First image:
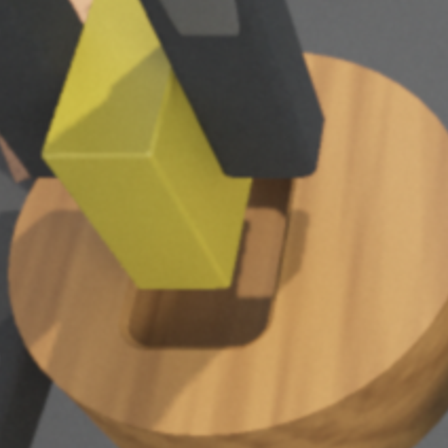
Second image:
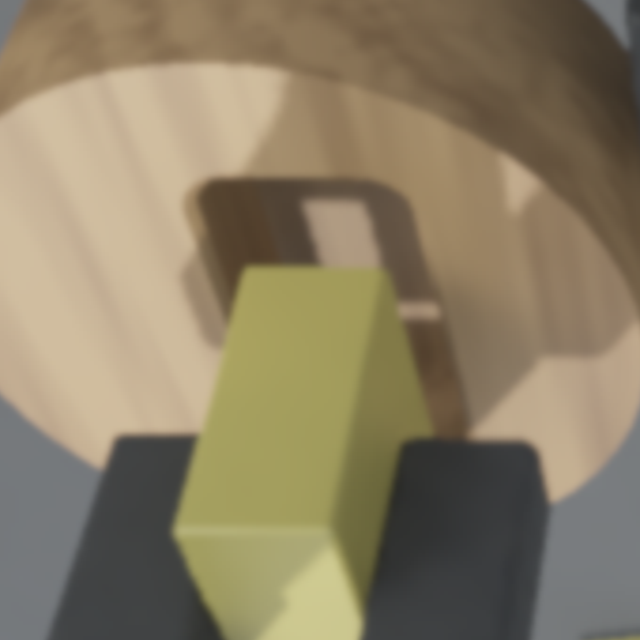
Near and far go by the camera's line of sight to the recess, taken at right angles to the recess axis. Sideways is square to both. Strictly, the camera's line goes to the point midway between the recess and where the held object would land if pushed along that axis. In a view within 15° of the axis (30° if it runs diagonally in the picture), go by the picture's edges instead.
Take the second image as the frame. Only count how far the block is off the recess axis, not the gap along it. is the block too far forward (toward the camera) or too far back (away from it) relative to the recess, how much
too far back, 2.1 mm
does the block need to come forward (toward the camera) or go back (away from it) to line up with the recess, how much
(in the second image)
forward, 2.1 mm
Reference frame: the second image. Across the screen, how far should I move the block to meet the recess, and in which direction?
1.8 mm to the left
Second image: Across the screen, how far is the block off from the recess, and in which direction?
1.8 mm to the right
